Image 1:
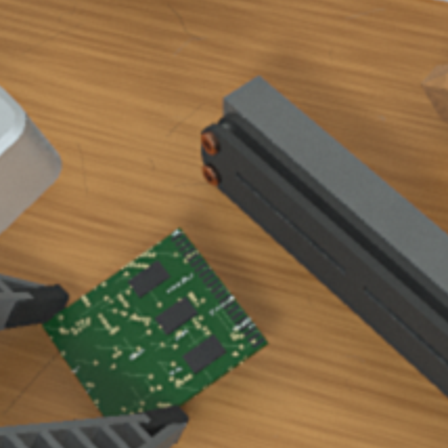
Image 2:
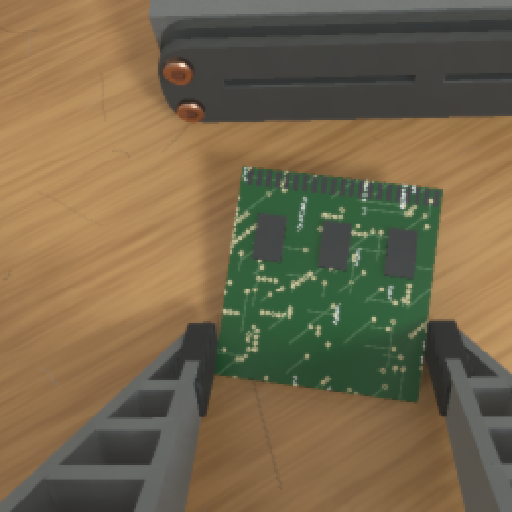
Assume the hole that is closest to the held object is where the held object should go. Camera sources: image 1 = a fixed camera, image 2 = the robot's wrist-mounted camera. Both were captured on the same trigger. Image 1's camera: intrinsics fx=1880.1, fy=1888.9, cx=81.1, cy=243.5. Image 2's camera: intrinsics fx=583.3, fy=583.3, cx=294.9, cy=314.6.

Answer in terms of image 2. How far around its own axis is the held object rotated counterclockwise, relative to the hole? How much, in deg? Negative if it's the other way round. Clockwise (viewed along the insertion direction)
0.0
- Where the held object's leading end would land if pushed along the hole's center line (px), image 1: (300, 231)
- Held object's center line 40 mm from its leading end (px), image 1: (98, 372)
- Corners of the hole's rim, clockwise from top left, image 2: (224, 80), (413, 76), (412, 82), (225, 86)
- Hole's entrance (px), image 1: (288, 221)

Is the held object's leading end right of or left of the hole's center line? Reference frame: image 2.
Right

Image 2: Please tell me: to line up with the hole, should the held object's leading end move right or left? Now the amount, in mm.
Left, 4.8 mm
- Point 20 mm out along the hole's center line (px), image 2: (319, 153)
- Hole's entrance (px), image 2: (318, 81)
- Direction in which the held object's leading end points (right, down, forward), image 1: [0.82, -0.57, 0.02]
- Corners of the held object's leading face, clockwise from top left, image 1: (180, 227), (267, 340), (268, 343), (182, 230)

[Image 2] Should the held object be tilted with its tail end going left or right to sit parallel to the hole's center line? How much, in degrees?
Right, 8.5 deg

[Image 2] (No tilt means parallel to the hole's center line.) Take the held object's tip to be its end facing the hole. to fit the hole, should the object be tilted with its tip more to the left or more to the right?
left
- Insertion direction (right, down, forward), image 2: [0.00, -0.93, 0.36]
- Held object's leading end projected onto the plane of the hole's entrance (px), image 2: (339, 80)
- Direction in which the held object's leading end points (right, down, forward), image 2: [0.13, -0.99, 0.07]
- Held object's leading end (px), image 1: (223, 284)

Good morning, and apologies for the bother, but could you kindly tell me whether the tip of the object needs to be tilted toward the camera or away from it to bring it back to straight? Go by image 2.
Away

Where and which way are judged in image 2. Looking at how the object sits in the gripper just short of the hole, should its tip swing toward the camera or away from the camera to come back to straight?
Its tip should swing 16.1° away from the camera.
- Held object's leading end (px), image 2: (341, 178)
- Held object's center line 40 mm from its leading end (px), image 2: (318, 362)

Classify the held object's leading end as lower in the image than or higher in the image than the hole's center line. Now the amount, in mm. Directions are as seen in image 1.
Lower, 4.1 mm

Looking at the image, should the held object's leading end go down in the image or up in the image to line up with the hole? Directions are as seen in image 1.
Up

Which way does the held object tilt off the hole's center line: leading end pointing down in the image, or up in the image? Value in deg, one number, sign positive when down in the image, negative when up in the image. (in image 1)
-1.3

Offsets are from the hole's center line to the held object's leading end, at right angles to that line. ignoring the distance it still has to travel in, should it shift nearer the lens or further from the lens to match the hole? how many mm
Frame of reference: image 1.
further from the lens, 2.6 mm

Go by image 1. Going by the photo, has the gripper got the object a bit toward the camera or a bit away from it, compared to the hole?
A bit toward the camera, 2.6 mm.

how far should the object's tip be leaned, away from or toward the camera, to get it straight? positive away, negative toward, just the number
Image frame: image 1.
+18.1°
